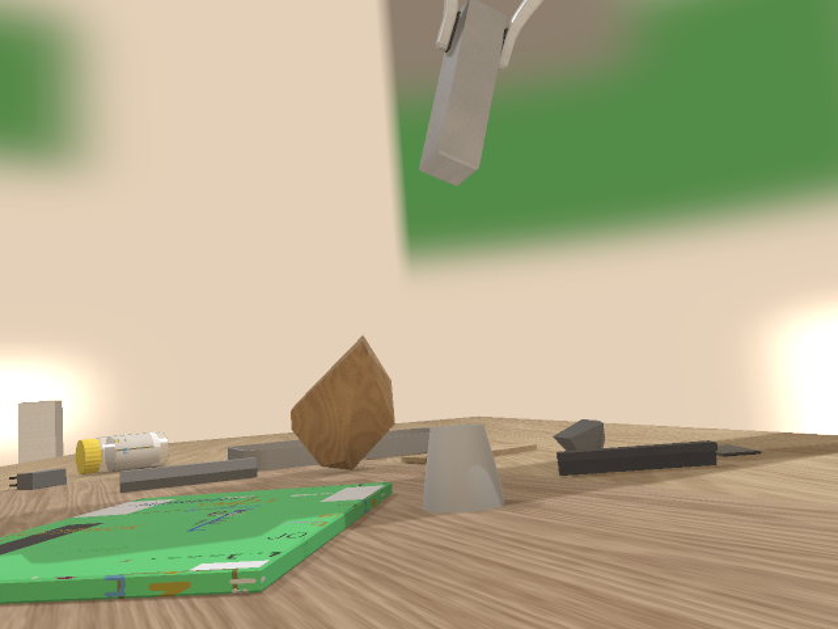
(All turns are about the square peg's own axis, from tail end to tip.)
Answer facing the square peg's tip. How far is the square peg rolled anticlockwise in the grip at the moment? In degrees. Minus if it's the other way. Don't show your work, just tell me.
-10

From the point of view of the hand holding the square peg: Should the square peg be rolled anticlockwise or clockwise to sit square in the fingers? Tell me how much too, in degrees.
clockwise, 10 degrees
